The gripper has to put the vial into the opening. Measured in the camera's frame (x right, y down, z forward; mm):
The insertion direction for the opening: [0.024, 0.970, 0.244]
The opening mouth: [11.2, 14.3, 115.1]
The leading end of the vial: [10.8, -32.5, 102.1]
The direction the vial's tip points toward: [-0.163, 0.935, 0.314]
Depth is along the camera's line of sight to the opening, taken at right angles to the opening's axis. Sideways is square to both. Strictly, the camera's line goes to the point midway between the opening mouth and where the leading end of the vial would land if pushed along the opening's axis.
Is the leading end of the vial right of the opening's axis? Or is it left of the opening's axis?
right
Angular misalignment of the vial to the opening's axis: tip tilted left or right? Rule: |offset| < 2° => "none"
left
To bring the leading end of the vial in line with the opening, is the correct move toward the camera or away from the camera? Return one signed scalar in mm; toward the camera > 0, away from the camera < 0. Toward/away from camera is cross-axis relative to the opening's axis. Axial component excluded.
-1.1
